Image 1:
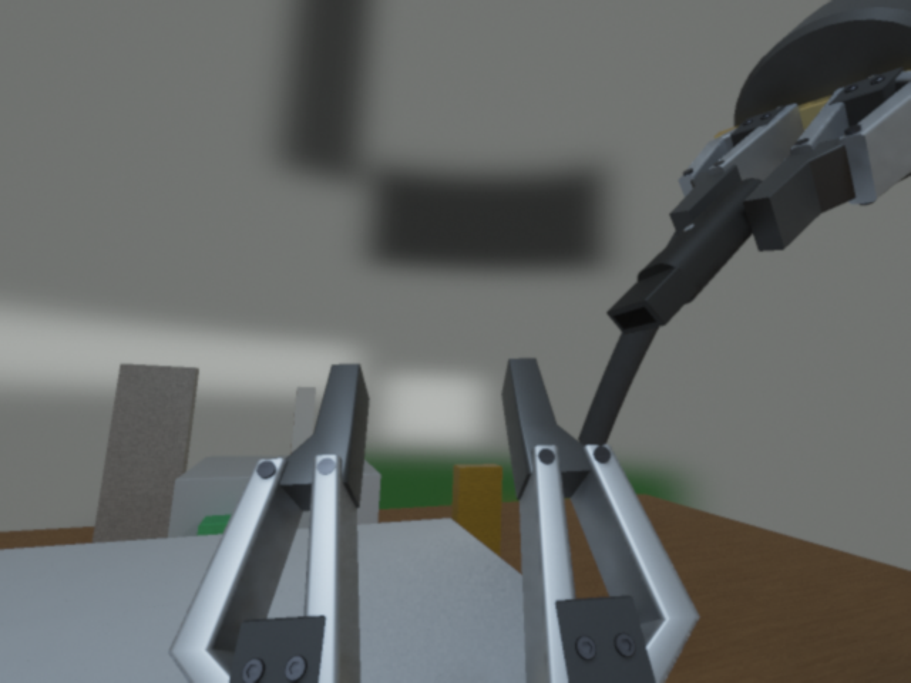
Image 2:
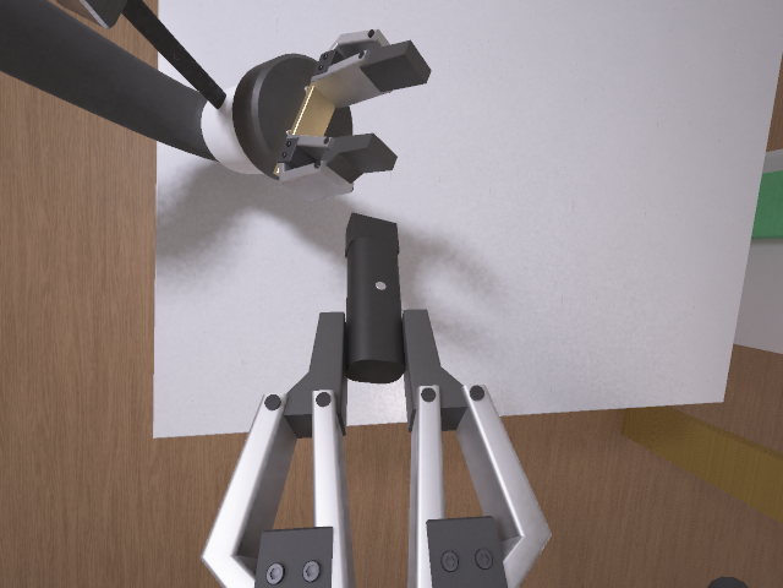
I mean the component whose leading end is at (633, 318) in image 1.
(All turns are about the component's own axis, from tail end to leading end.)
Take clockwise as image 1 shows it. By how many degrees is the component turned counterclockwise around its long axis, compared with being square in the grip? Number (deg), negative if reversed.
19
